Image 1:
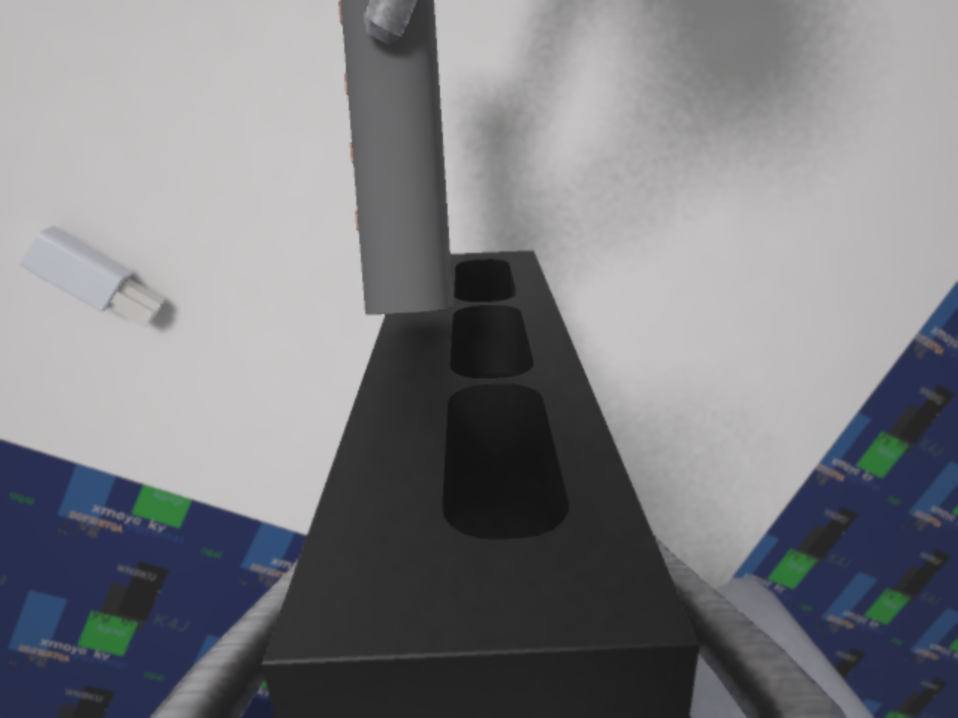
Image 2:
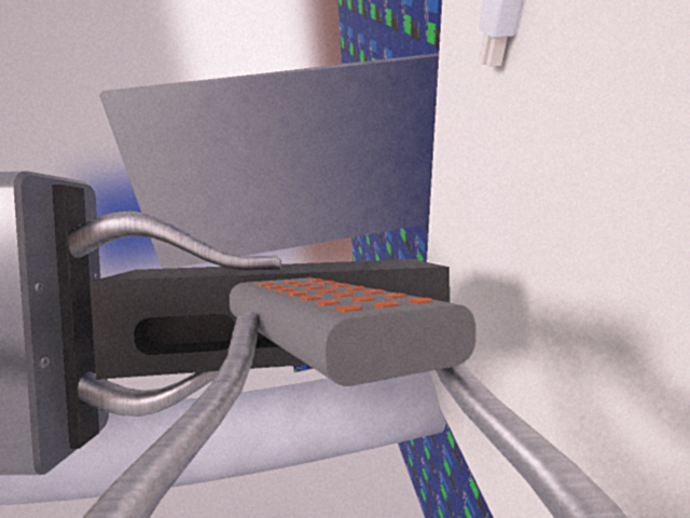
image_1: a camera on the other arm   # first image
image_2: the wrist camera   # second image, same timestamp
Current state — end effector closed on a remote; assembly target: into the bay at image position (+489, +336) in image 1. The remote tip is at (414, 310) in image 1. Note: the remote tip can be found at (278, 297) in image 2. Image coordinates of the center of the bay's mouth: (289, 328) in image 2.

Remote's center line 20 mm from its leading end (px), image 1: (407, 210)
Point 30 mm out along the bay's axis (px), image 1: (484, 195)
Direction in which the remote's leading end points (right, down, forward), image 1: [0.06, 0.99, 0.11]
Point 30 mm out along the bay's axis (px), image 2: (291, 344)
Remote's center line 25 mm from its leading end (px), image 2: (298, 304)
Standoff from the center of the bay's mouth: 8.3 mm
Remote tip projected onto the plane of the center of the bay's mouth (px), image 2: (278, 295)
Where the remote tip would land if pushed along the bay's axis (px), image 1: (417, 347)
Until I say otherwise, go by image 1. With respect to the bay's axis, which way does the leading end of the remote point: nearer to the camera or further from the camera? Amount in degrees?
17.5 degrees nearer
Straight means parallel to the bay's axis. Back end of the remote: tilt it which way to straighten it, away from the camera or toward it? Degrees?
Toward the camera, 17.5°
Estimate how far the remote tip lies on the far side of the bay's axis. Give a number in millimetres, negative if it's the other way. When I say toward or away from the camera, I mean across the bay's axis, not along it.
-4.0
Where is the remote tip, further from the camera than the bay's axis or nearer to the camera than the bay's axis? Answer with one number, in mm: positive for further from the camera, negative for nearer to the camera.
-4.0
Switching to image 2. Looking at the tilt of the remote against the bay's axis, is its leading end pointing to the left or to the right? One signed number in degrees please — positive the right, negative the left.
-17.4
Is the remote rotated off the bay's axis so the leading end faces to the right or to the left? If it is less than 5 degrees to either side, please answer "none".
Left
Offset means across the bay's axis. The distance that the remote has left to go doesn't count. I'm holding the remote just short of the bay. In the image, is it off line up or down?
up
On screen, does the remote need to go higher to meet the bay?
No
